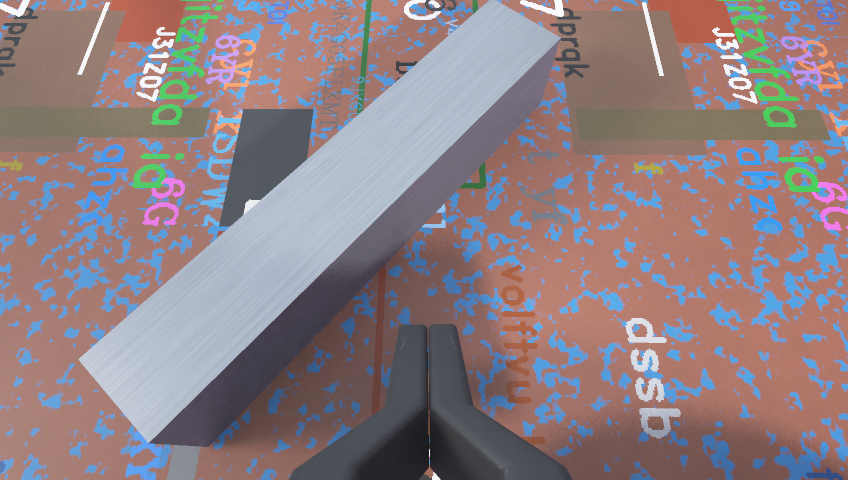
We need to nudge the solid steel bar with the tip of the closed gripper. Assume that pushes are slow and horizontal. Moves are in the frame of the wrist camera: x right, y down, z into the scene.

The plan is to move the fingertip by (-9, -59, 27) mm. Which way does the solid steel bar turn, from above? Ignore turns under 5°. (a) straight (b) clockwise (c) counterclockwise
c

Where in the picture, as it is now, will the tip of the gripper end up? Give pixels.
(398, 151)

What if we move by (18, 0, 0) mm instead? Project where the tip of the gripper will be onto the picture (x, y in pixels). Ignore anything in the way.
(497, 357)

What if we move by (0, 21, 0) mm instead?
(428, 437)

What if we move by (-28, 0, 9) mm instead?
(327, 349)

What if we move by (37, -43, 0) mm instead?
(566, 195)

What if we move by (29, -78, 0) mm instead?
(538, 60)
